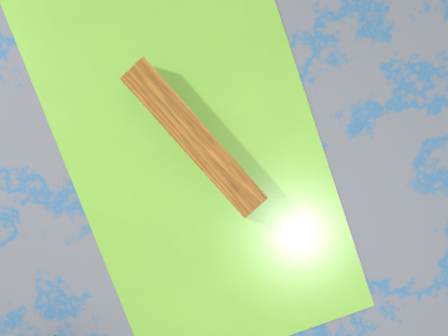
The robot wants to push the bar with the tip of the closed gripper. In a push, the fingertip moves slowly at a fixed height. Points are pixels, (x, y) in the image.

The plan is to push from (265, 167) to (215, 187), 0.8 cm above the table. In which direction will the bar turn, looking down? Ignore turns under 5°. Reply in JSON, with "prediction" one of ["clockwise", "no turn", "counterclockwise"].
{"prediction": "clockwise"}
